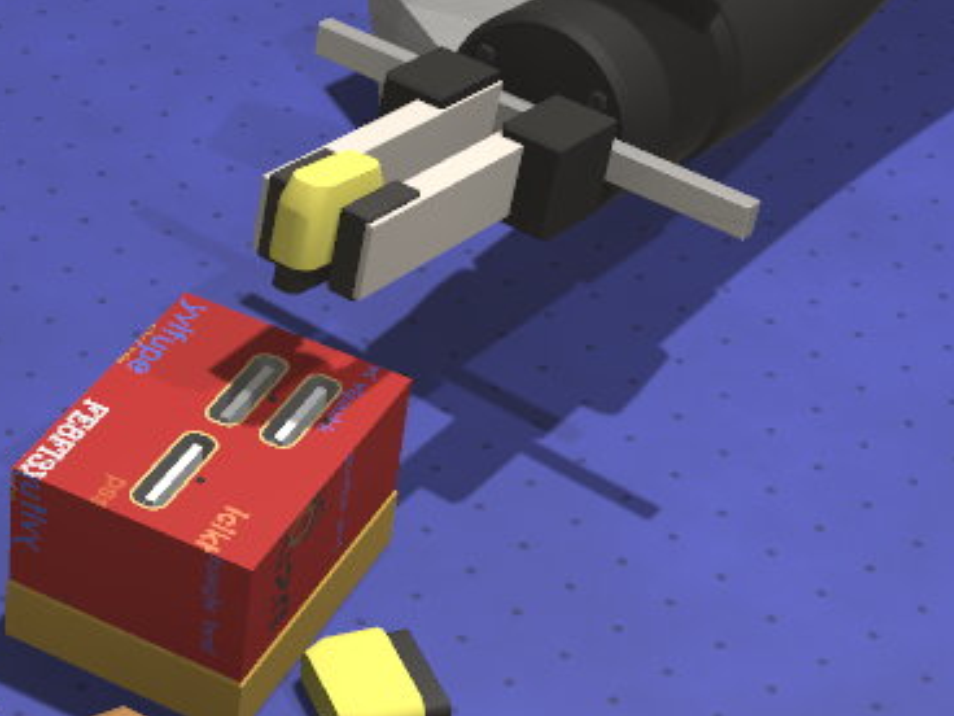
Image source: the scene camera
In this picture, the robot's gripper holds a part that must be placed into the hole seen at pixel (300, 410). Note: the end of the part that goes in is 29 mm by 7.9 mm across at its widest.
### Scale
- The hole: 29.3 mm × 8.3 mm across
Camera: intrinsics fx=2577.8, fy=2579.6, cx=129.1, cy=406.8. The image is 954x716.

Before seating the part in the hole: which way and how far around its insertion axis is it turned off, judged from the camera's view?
clockwise 9°
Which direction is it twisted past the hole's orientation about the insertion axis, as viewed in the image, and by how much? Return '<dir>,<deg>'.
clockwise,9
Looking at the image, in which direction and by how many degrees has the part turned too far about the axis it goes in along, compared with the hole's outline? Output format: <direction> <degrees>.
clockwise 9
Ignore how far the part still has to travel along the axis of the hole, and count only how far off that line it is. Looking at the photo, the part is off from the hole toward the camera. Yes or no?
No
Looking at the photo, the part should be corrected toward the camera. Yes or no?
Yes
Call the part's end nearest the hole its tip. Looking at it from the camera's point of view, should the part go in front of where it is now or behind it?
front
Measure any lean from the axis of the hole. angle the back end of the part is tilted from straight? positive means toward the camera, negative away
-11°
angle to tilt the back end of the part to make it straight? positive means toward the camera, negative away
+11°
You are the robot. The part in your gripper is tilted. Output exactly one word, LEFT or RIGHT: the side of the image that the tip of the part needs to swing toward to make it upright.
RIGHT
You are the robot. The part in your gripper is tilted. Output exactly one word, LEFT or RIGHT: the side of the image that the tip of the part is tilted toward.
LEFT
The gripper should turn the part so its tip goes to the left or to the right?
So the tip goes to the right.
